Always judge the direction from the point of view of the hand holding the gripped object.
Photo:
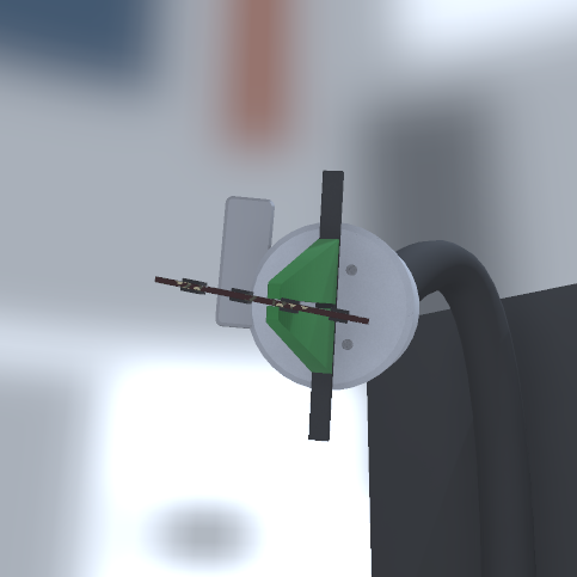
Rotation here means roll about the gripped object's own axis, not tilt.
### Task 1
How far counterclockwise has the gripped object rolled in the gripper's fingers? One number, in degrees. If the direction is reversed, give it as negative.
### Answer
8
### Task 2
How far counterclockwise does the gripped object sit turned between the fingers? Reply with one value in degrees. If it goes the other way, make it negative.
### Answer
8
